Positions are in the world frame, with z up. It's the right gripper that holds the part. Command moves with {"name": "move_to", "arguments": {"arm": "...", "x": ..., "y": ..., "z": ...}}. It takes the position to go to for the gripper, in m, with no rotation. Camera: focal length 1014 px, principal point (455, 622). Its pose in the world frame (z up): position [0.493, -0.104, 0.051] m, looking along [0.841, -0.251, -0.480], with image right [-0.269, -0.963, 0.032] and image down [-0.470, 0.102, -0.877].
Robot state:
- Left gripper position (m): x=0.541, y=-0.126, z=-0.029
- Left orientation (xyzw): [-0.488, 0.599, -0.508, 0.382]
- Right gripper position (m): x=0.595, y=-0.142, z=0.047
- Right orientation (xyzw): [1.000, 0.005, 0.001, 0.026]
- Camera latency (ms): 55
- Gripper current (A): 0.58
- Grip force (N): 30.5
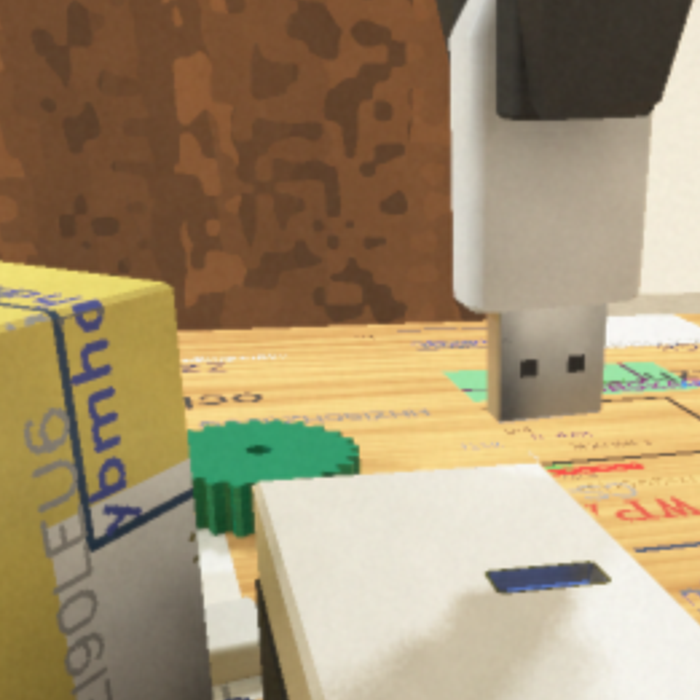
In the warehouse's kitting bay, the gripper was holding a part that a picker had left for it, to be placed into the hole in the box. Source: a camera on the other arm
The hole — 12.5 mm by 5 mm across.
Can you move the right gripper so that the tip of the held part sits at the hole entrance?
{"name": "move_to", "arguments": {"arm": "right", "x": 0.586, "y": -0.140, "z": 0.031}}
